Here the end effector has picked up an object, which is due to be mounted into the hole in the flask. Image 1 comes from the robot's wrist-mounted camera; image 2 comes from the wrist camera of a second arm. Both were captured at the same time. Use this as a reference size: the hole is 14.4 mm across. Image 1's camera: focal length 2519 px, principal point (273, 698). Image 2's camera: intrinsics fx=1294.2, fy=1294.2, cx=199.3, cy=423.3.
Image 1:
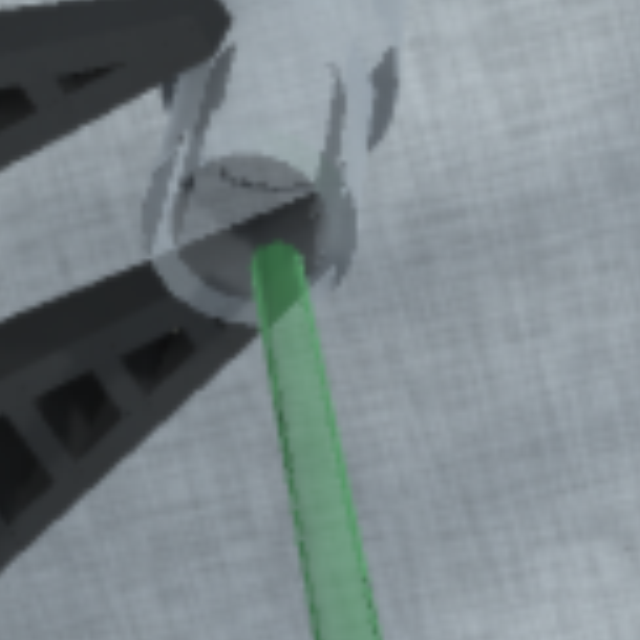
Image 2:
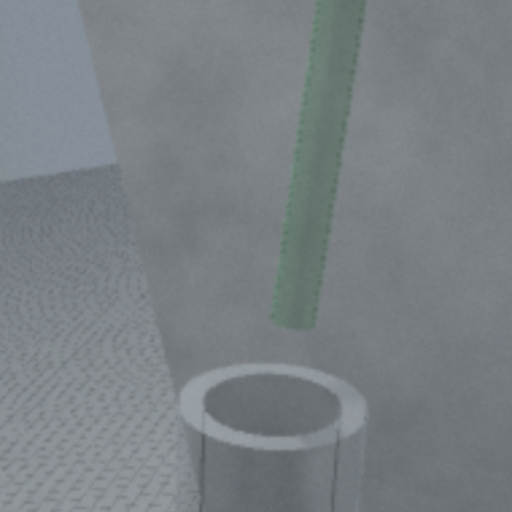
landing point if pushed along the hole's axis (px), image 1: (283, 228)
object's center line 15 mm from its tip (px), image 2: (314, 177)
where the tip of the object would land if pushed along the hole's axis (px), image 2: (288, 393)
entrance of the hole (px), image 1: (249, 227)
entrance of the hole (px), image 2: (272, 403)
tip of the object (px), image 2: (292, 323)
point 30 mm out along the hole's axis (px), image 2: (288, 115)
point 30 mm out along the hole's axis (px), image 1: (218, 382)
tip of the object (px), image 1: (276, 266)

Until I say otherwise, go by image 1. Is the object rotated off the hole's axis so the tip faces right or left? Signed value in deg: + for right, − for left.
-9.1

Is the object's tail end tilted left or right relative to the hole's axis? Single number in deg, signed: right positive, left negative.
9.1
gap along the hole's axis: 8.0 mm
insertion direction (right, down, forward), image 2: [-0.02, 0.88, 0.47]

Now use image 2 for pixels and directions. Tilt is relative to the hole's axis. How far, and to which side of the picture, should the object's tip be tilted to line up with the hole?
5.0° to the right

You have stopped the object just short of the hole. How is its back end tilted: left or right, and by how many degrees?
Right, 5.0°
